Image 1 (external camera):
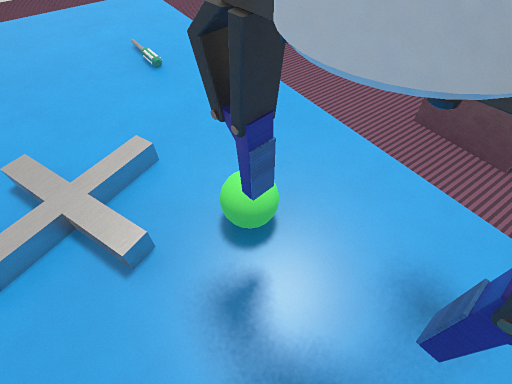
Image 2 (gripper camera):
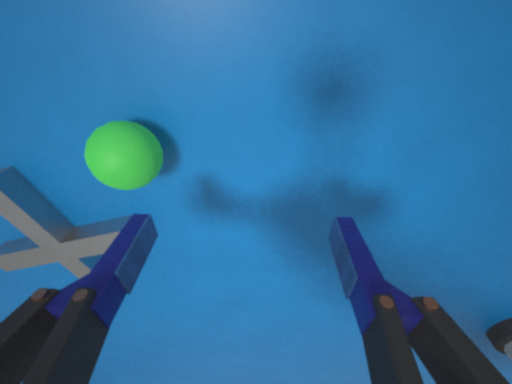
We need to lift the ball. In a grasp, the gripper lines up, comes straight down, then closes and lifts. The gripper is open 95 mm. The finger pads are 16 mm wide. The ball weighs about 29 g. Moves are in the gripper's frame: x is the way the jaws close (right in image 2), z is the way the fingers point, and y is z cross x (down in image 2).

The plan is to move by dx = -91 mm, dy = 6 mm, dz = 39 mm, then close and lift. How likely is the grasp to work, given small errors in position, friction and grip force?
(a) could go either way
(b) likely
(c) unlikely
c

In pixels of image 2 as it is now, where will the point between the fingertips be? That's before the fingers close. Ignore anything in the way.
[116, 190]

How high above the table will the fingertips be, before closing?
32 mm

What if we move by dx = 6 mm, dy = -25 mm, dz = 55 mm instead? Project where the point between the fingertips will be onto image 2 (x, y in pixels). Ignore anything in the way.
[255, 141]

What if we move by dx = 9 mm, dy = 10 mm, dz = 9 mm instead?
[258, 227]
